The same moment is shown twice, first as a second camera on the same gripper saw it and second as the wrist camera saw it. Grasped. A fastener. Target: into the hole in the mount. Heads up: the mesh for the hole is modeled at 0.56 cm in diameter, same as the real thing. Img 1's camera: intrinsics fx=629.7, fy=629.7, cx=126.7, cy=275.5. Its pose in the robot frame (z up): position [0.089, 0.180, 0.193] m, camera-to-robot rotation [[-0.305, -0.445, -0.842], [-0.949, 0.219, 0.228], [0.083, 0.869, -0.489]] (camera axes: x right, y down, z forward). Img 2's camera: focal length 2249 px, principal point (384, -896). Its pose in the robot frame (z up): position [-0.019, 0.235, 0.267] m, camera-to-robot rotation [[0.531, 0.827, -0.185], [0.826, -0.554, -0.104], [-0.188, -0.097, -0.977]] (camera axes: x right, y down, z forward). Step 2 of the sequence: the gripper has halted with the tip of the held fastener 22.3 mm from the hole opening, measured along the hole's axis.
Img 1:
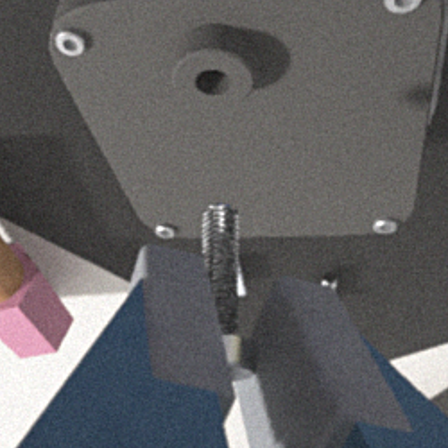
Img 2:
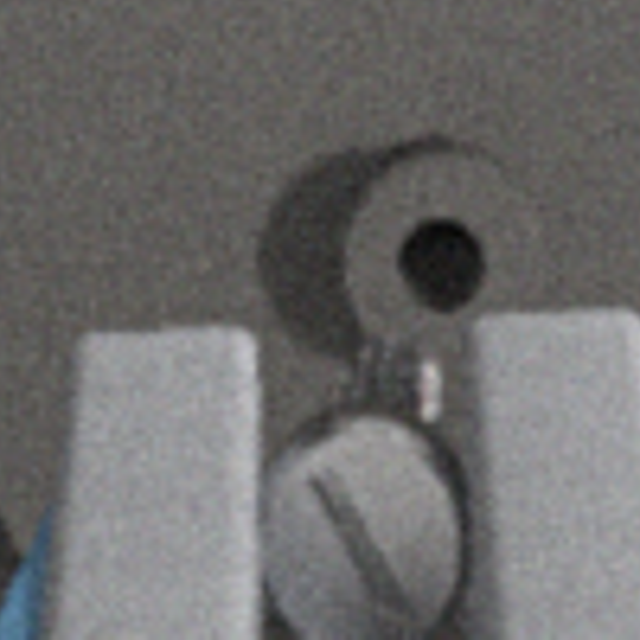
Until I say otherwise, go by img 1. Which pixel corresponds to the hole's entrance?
(212, 82)
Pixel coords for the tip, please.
(221, 211)
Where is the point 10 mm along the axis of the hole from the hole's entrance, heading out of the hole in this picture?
(206, 135)
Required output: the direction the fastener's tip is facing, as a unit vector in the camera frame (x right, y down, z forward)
[0.07, -0.92, 0.38]
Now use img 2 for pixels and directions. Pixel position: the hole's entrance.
(441, 265)
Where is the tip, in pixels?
(395, 386)
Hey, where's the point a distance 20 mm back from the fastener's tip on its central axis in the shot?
(365, 520)
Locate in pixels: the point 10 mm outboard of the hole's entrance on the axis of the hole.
(448, 311)
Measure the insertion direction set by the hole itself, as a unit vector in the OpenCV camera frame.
[-0.02, 0.23, 0.97]
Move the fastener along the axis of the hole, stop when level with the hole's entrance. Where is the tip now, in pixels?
(386, 270)
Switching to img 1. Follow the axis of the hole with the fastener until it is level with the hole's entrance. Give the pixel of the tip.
(234, 87)
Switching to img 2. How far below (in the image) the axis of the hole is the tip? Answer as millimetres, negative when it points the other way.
0.3
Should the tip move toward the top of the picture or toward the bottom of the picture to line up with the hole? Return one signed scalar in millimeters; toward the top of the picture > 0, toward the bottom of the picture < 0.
0.3
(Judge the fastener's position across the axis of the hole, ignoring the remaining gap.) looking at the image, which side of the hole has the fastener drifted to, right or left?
left
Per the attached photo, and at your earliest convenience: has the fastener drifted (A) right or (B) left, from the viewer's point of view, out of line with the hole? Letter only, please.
B
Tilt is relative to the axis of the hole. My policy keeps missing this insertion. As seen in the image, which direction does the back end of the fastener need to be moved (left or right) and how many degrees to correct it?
Right, 5 degrees
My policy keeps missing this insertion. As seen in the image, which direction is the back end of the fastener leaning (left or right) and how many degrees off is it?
Left, 5 degrees
